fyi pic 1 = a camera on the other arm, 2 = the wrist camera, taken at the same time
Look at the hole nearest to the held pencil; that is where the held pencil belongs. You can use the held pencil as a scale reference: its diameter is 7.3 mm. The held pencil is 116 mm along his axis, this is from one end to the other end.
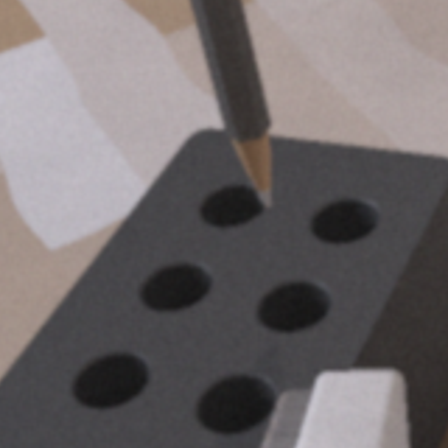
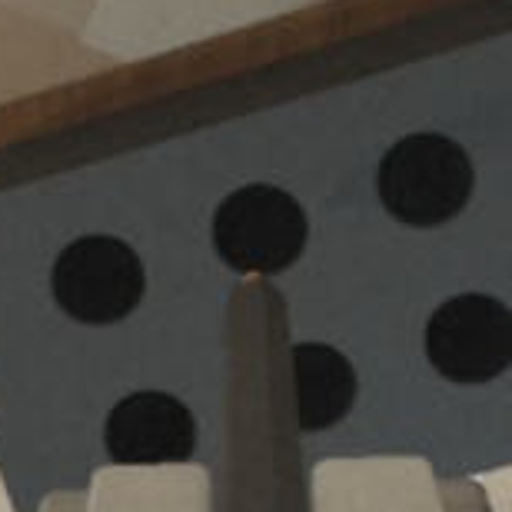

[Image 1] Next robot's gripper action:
It's lined up and straight, so slide it straight in.
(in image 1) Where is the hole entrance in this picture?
(294, 305)
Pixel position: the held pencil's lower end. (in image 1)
(268, 206)
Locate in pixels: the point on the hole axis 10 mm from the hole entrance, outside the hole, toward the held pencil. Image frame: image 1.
(283, 261)
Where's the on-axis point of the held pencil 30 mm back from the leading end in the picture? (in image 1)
(228, 49)
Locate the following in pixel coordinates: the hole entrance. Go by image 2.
(259, 230)
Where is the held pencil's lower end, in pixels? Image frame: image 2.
(254, 274)
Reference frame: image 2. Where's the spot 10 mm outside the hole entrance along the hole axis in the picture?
(260, 246)
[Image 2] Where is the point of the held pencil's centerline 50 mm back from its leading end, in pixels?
(258, 392)
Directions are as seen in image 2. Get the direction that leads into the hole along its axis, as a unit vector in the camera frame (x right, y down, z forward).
[0.04, -0.23, 0.97]
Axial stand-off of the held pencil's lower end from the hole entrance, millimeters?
20.9 mm
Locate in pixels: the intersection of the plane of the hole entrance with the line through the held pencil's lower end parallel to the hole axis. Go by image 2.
(253, 239)
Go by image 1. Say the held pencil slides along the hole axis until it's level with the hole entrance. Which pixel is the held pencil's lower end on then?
(292, 299)
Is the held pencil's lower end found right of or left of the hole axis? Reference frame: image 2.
Left
